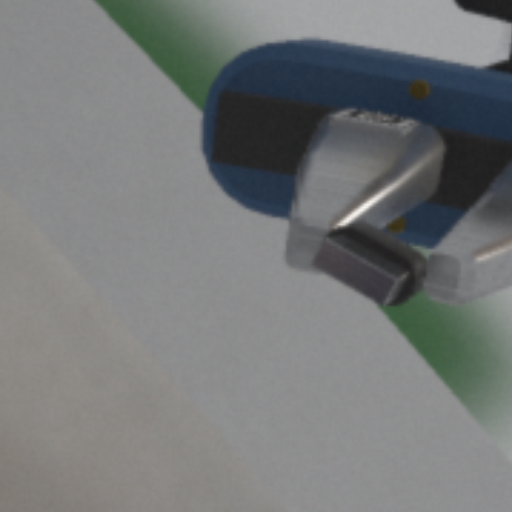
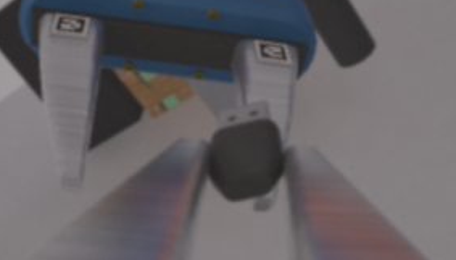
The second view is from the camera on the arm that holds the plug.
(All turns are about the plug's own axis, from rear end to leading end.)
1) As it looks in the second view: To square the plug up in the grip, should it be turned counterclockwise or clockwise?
Clockwise
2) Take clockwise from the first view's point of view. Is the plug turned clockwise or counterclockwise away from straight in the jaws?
Clockwise
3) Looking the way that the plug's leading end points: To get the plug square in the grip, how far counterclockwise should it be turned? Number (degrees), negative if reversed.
-18
